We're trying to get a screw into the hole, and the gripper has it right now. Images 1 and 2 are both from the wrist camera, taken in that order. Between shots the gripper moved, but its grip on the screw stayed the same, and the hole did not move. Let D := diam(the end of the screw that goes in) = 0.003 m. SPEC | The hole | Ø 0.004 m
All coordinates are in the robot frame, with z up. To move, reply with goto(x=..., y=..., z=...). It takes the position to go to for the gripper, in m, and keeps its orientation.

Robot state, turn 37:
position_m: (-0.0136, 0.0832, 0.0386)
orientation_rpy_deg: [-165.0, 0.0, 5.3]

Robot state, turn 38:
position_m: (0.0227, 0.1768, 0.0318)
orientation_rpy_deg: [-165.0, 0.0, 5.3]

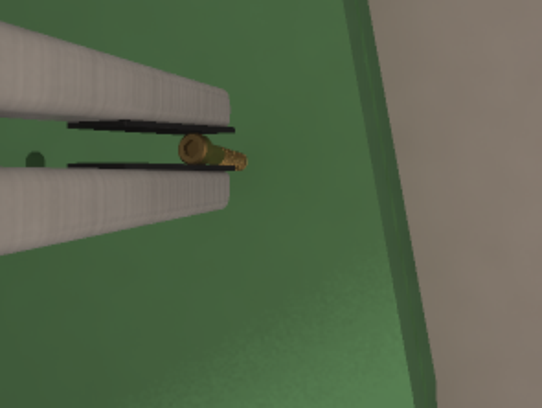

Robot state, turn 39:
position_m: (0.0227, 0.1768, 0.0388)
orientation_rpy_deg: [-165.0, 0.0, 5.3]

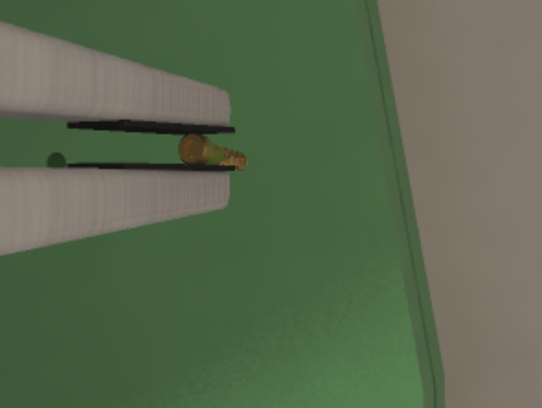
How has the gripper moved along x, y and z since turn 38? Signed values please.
(0.0000, 0.0000, 0.0070)

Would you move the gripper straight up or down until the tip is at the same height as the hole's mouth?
goto(x=0.0227, y=0.1768, z=0.0303)

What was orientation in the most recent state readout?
[-165.0, 0.0, 5.3]

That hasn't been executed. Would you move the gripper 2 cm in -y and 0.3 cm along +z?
goto(x=0.0227, y=0.1568, z=0.0418)
